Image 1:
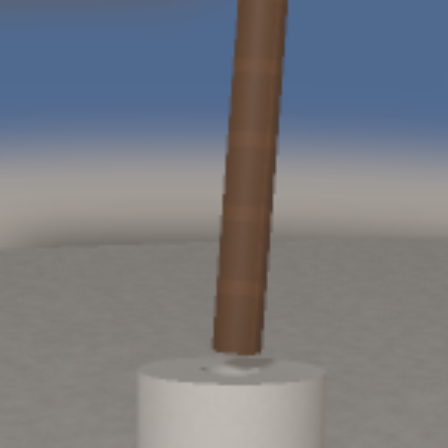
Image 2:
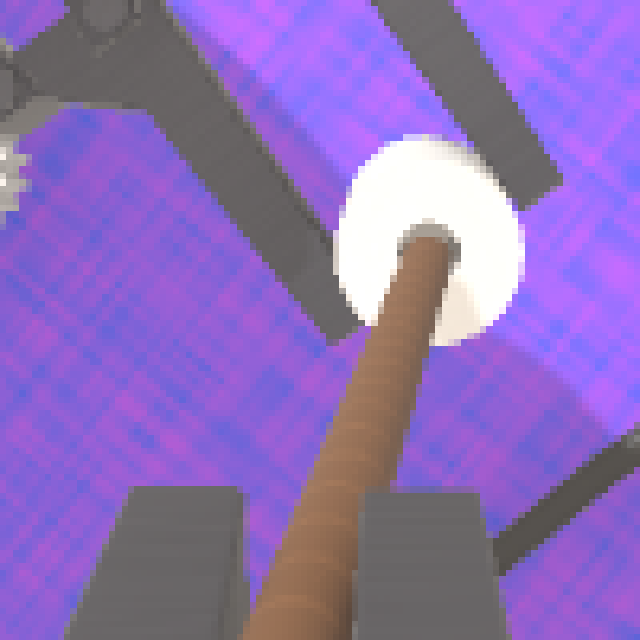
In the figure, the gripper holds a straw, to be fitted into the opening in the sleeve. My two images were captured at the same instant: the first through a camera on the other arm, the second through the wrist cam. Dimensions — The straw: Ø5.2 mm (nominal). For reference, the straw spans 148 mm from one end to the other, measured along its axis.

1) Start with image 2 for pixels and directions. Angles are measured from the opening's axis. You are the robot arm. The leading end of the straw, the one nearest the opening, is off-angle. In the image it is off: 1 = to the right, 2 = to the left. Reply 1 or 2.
1
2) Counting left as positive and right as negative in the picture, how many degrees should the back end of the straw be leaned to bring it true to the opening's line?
-3°
